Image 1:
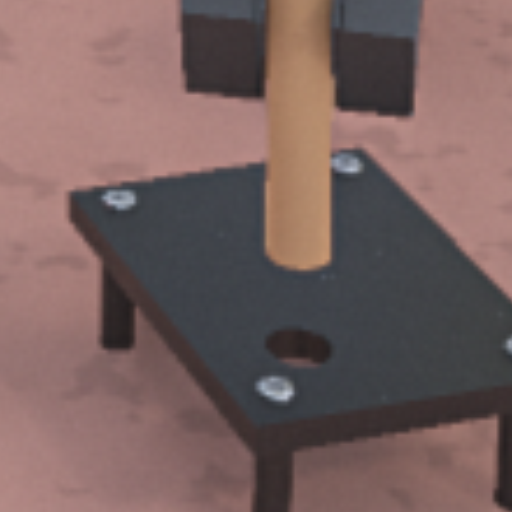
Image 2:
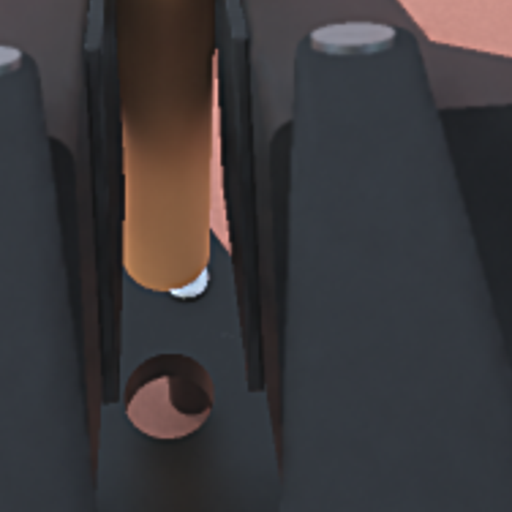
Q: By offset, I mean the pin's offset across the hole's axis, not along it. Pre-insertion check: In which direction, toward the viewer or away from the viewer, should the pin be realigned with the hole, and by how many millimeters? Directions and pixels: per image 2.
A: Toward the viewer, 4.9 mm

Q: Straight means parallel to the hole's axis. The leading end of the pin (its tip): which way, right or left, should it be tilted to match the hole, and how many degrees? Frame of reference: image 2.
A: Right, 1.8°
